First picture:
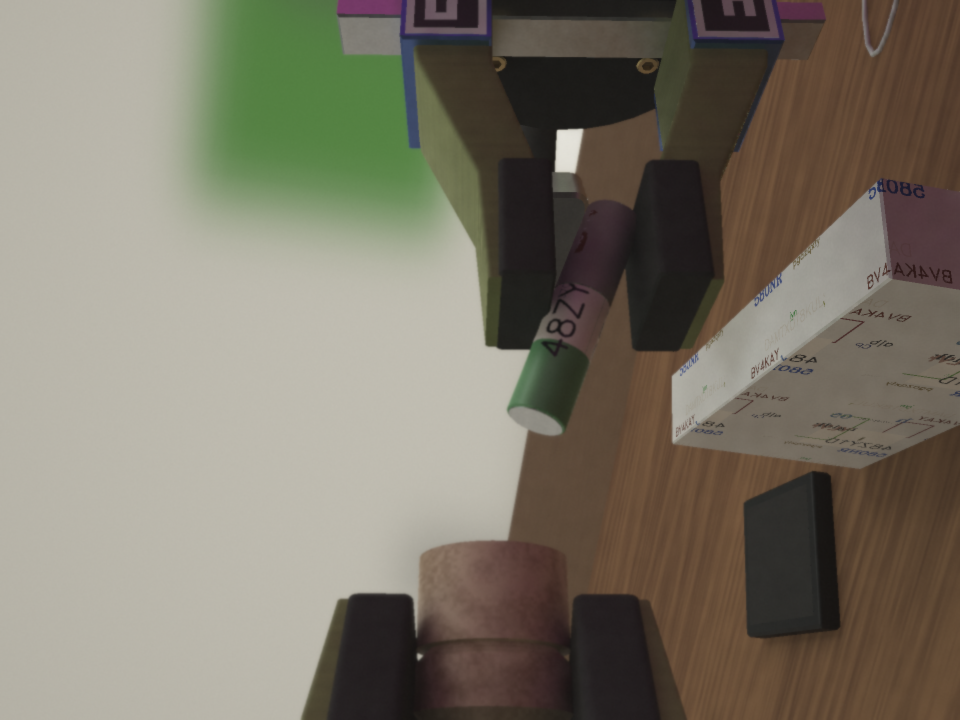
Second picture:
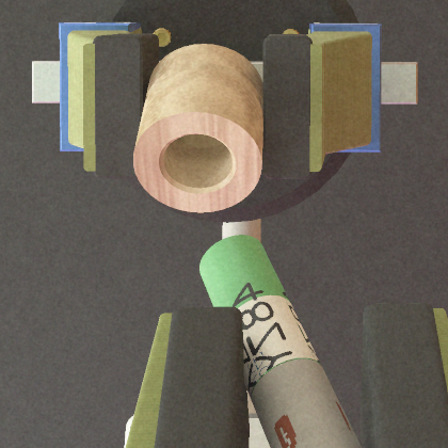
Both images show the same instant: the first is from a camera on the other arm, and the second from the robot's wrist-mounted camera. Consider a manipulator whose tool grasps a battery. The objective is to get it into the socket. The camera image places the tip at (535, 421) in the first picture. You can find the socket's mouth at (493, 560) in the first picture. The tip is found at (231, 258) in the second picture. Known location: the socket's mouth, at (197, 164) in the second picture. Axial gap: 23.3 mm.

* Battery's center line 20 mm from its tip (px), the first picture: (573, 322)
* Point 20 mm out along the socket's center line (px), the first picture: (492, 439)
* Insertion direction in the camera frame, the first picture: [-0.01, 0.88, -0.47]
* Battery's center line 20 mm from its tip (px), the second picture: (275, 358)
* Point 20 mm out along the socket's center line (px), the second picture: (187, 244)
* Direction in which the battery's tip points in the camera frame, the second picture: [-0.36, -0.52, 0.77]
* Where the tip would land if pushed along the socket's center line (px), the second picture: (237, 163)
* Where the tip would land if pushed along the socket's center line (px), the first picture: (538, 561)
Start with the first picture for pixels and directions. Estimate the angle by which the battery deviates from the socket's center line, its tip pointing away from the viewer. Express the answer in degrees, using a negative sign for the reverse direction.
1
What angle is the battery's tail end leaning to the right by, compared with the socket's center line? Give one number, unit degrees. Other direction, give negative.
21
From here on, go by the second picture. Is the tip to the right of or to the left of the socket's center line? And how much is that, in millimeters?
7.0 mm right
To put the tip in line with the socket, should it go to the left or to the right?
Left
